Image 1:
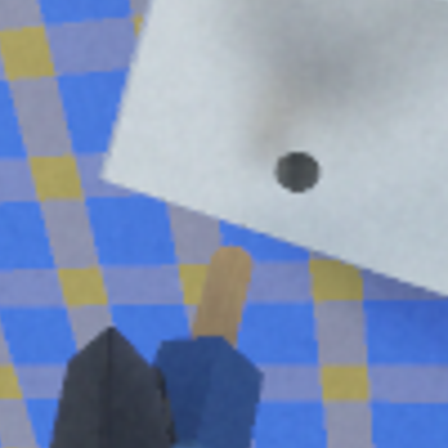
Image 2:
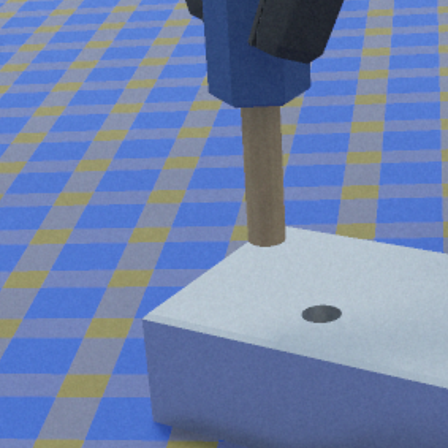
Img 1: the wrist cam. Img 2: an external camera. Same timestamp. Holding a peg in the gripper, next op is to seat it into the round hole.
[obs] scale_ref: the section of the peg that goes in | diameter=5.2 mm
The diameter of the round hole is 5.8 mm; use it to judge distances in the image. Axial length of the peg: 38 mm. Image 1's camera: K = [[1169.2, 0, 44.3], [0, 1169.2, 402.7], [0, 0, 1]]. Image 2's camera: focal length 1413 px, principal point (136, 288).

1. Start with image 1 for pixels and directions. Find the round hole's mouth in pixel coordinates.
(297, 172)

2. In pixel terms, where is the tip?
(231, 262)

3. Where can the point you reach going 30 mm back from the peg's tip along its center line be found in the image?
(190, 432)

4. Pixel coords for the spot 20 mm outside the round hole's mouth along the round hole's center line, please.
(275, 262)

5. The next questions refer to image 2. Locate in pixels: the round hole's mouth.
(321, 313)

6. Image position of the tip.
(266, 238)

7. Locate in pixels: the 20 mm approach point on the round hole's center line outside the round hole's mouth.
(315, 183)

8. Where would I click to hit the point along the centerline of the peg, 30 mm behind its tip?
(256, 26)

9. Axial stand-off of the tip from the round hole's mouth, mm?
13.7 mm

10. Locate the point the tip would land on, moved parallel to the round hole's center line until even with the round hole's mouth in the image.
(272, 327)

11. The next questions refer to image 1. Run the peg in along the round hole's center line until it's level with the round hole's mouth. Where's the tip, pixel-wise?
(248, 203)

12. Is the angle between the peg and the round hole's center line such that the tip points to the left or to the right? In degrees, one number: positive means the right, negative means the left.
-1

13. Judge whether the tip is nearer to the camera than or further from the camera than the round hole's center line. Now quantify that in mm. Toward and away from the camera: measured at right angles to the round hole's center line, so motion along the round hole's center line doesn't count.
Further, 6.0 mm

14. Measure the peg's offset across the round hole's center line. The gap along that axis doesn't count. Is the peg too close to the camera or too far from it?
Too far

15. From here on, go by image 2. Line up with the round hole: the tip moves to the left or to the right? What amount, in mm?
Right, 7.0 mm

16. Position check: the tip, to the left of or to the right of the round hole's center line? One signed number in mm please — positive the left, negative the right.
7.0
